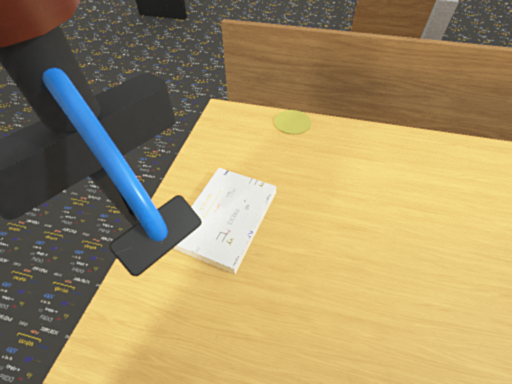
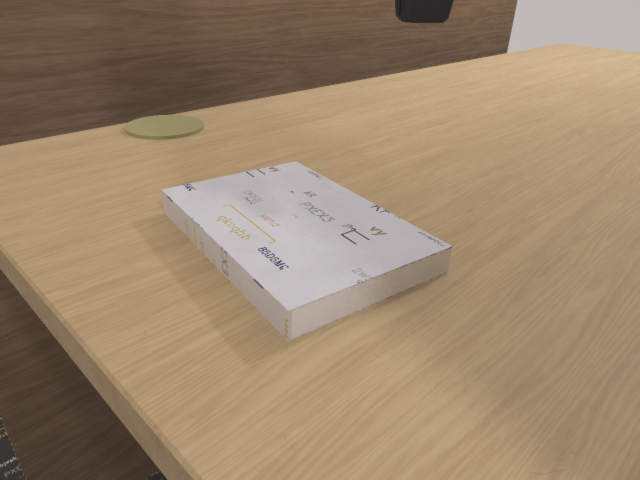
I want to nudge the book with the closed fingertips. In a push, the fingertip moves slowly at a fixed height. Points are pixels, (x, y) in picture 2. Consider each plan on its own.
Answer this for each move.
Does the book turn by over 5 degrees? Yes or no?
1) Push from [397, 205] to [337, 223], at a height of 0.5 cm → No
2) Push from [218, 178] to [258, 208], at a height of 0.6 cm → No
